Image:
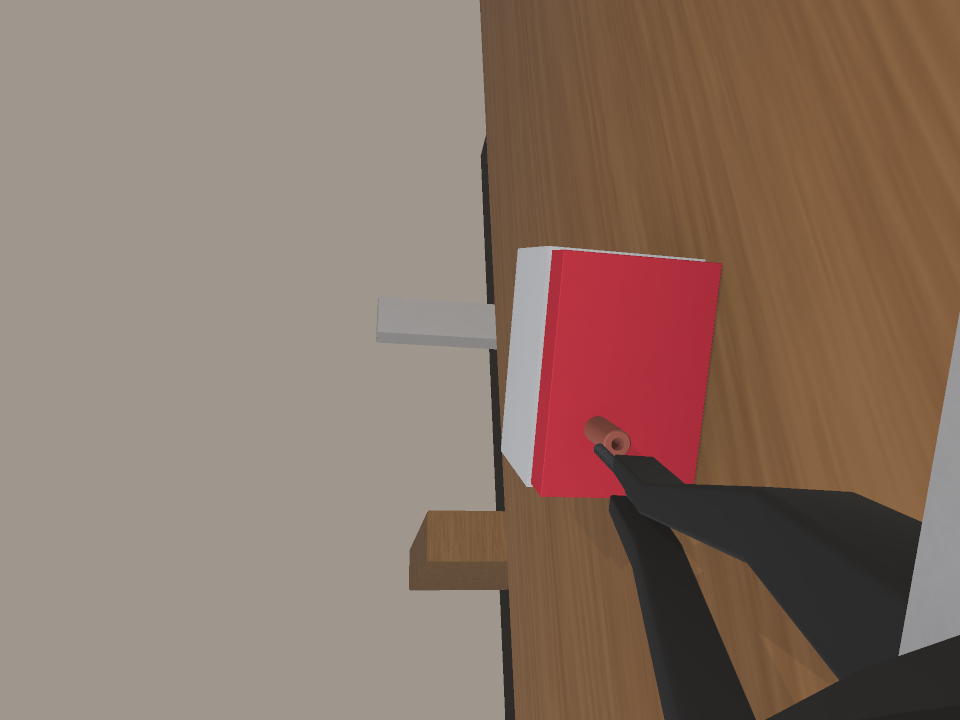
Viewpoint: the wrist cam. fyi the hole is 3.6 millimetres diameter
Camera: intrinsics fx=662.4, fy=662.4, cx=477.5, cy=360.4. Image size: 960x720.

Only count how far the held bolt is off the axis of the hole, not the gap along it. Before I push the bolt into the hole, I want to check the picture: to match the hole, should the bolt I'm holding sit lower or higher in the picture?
lower
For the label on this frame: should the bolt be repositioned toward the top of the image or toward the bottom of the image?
Bottom
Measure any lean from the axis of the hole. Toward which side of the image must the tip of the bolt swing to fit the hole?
Right
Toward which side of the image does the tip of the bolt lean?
Left
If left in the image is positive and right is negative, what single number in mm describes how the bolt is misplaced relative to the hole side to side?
+7.7 mm
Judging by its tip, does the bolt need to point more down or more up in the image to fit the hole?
down
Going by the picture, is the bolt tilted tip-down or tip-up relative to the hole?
tip-up
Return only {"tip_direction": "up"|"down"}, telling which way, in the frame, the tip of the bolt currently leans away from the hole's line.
{"tip_direction": "up"}
